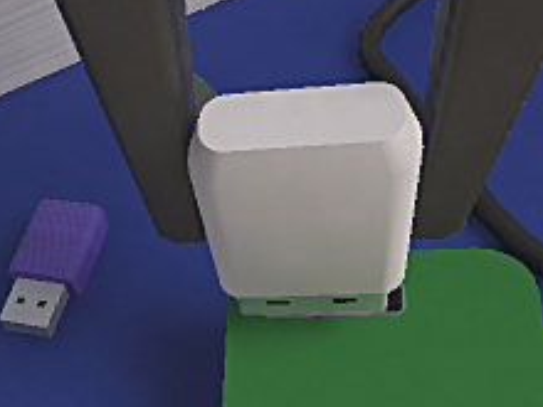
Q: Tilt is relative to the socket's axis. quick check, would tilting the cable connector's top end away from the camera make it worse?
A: no
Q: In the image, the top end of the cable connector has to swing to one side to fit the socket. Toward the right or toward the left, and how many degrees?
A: Toward the right, 2°
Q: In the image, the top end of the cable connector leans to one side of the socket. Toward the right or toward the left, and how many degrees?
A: Toward the left, 2°
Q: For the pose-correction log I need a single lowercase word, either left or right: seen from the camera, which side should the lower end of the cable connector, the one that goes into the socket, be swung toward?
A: left
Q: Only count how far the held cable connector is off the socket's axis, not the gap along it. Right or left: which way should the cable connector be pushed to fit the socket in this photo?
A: It should be pushed to the right.
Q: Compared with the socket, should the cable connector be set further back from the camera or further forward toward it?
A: Further back
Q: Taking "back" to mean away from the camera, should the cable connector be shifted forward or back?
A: back
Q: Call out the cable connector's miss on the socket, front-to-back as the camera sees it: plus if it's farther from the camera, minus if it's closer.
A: -6.3 mm
